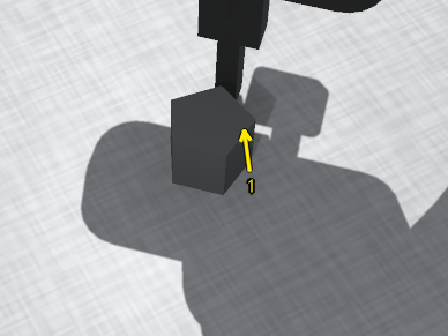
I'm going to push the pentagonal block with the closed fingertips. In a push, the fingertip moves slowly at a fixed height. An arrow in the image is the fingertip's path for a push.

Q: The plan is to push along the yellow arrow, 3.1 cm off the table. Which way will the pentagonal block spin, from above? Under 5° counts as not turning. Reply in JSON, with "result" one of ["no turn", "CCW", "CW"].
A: {"result": "CCW"}
